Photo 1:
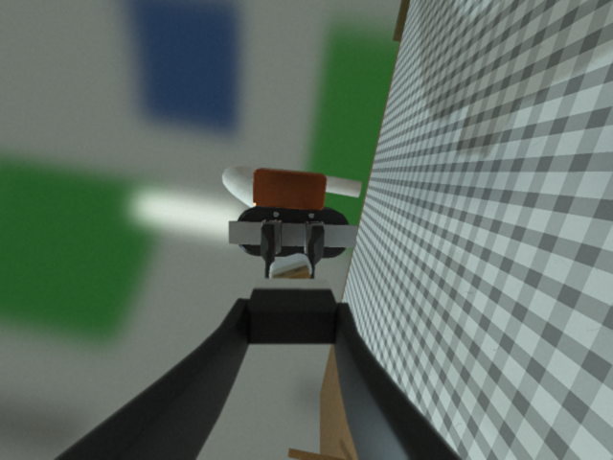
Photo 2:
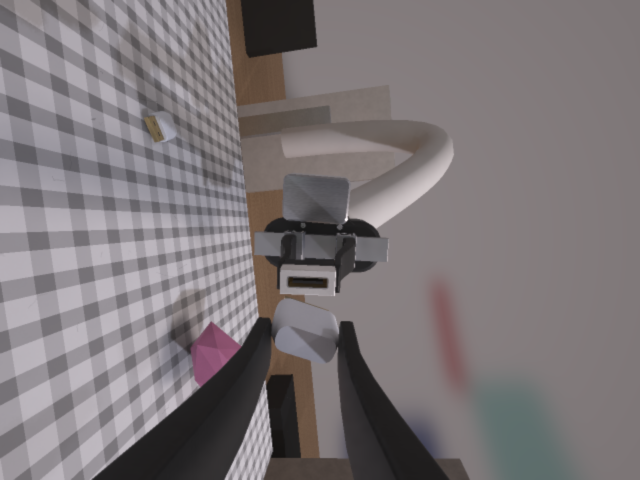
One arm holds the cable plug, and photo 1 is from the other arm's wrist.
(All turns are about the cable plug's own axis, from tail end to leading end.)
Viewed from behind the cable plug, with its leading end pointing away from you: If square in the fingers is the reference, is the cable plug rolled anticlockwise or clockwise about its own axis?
Clockwise
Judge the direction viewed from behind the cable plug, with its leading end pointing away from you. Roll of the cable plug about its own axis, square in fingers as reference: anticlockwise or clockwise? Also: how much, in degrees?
18° clockwise
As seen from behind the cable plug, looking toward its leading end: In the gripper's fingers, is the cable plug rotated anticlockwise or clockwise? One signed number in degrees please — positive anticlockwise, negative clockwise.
-18
